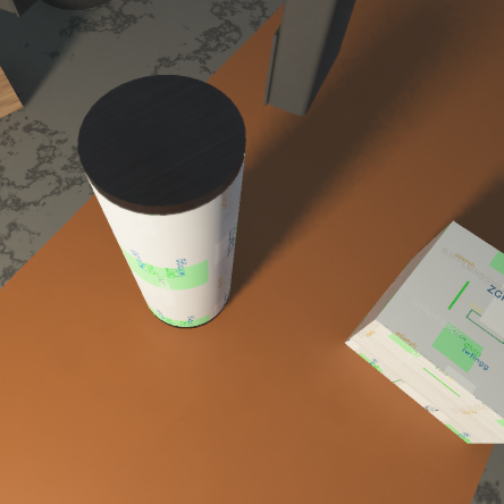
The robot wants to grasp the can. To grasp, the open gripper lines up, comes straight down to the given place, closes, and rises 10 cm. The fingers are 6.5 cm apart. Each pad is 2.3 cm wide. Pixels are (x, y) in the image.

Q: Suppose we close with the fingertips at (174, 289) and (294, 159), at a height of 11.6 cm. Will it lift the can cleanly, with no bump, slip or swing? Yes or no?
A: No
